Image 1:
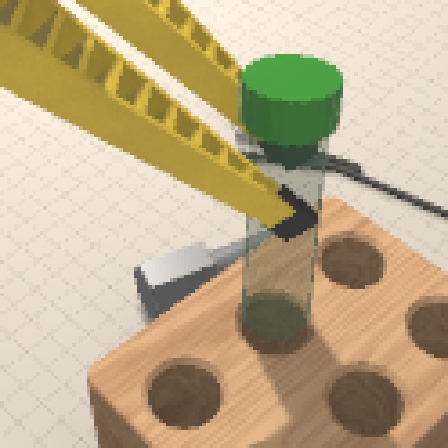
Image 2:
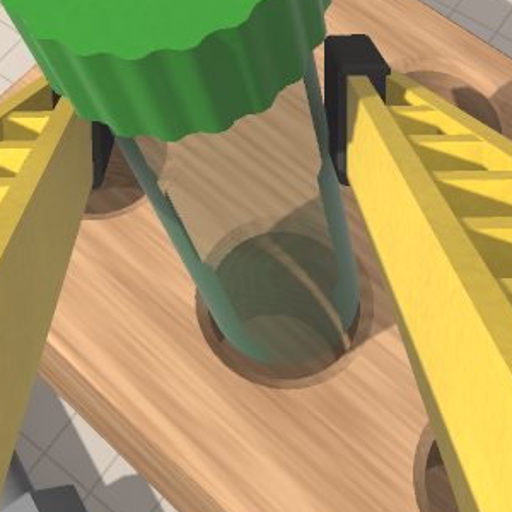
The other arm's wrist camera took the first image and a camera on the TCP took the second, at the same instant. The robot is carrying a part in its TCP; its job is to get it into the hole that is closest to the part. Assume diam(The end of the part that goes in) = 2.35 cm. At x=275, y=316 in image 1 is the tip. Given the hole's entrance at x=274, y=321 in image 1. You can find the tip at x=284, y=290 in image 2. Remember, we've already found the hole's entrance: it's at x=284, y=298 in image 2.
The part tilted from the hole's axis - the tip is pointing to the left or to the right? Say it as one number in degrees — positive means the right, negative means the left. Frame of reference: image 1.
1
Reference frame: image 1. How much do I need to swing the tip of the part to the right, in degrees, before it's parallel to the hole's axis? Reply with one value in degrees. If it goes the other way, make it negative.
-1
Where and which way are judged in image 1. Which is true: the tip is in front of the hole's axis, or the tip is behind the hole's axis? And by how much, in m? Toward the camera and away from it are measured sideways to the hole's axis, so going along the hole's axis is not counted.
0.0000 m
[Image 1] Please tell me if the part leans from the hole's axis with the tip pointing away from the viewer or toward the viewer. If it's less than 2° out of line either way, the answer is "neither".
Toward
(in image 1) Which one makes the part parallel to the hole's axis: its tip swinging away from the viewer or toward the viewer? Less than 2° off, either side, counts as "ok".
Away
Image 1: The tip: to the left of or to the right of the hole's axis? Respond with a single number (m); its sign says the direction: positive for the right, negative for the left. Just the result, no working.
0.0001
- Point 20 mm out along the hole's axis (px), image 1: x=278, y=285
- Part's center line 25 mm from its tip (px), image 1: x=279, y=261
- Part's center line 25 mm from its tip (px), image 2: x=261, y=228
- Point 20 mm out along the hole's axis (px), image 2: x=289, y=248
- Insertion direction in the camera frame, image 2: [0.04, 0.59, 0.81]
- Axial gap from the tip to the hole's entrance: 0.0028 m
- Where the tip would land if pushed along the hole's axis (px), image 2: x=283, y=297
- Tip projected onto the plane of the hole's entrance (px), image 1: x=275, y=321
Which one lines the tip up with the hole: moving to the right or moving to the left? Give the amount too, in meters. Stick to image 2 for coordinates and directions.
0.0000 m
